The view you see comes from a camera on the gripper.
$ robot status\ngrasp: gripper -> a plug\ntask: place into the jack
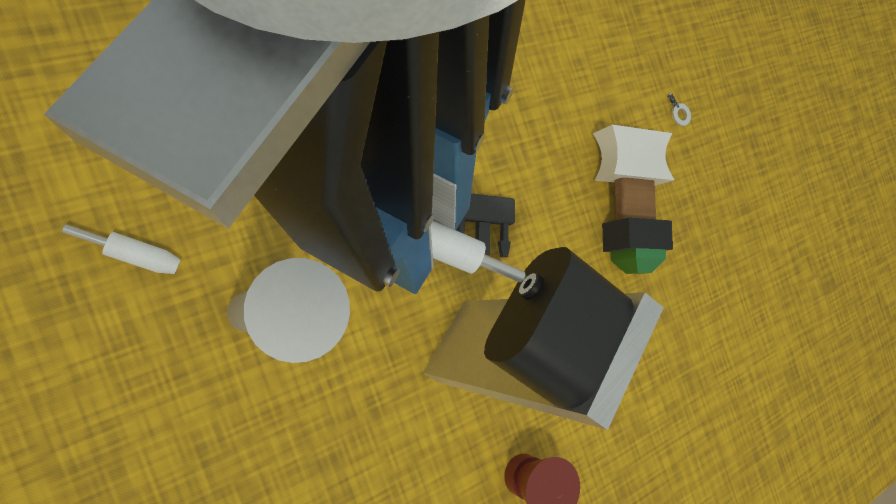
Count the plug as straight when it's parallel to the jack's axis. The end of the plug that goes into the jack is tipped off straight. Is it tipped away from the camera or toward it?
away
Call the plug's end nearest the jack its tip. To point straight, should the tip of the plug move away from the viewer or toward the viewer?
toward
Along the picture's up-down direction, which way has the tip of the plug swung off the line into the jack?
Upward
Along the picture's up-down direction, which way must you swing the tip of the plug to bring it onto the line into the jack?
Downward
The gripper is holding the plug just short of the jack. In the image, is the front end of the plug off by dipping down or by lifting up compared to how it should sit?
up
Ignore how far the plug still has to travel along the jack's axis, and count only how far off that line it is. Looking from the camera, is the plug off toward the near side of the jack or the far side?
Near side
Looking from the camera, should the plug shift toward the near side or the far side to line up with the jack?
Far side
